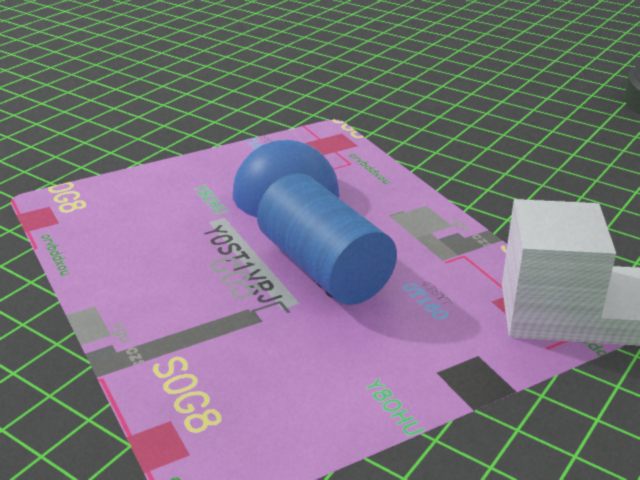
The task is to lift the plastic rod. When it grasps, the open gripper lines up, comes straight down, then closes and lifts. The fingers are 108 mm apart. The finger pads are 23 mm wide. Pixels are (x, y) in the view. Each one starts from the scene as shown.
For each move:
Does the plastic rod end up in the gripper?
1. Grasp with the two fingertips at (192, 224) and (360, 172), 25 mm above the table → Yes.
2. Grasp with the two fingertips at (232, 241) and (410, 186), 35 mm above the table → No.
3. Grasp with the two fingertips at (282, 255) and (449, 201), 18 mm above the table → Yes.
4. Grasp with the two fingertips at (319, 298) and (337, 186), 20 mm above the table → Yes.
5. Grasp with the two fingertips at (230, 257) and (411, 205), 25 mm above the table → Yes.
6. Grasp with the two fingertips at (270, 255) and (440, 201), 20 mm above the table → Yes.
